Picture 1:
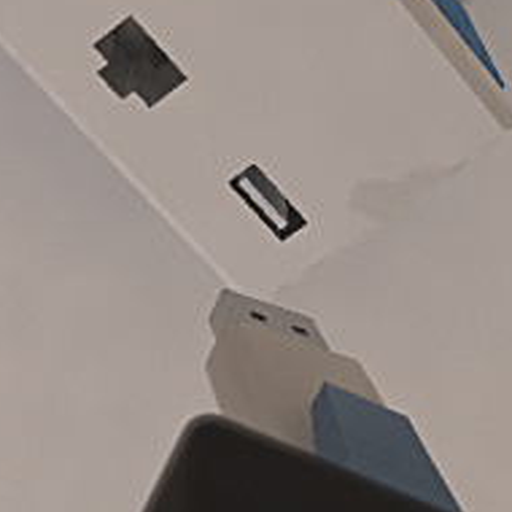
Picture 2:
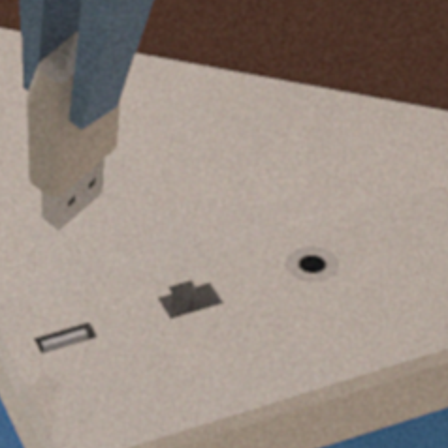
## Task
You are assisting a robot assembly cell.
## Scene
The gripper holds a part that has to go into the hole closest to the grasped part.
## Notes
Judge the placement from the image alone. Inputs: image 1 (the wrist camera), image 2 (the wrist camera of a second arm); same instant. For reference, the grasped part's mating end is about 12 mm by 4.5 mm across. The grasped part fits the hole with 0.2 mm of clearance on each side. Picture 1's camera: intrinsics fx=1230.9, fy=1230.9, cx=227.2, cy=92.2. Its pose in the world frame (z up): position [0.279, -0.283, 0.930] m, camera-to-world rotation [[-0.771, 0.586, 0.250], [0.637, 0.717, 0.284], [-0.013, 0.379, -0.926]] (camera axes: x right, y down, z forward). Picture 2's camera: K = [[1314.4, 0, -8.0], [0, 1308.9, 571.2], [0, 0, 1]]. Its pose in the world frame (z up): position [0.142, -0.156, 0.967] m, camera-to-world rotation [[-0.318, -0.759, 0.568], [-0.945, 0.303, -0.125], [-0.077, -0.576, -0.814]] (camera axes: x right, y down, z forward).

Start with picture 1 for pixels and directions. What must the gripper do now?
Tilt the part's back end 12° left and 6° away from the camera, pivoting on its tip. Roll it 26° clockwise, as seen from its back end. Move the part 1.4 mm right and 2.0 mm away from the camera. Then push it straight in.

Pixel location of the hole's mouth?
(268, 202)

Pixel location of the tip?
(260, 318)

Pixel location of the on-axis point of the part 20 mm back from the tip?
(302, 405)

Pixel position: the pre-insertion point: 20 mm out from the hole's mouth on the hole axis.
(270, 275)

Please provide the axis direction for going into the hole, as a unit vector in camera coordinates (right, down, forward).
[0.01, -0.38, 0.93]

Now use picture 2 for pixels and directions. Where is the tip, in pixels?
(72, 205)

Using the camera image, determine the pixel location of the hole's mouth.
(65, 337)

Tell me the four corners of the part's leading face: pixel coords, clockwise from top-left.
(41, 218), (85, 179), (103, 193), (58, 231)

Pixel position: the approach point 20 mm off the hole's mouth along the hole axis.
(62, 263)

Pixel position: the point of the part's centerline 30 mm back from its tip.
(74, 89)

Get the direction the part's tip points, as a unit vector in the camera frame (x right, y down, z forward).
[0.05, 0.38, 0.92]

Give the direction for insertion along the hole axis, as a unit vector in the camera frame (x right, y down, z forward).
[0.08, 0.58, 0.81]

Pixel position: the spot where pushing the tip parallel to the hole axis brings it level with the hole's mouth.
(76, 334)

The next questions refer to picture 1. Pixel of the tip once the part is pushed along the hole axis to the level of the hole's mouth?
(257, 190)
